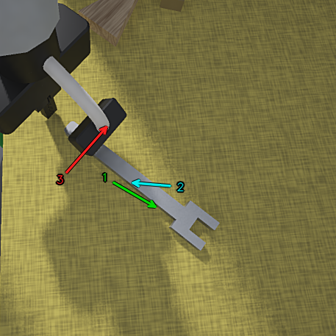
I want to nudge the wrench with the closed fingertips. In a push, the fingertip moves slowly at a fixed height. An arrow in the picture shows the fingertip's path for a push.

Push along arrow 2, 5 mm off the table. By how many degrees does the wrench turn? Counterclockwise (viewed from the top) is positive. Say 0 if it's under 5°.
0
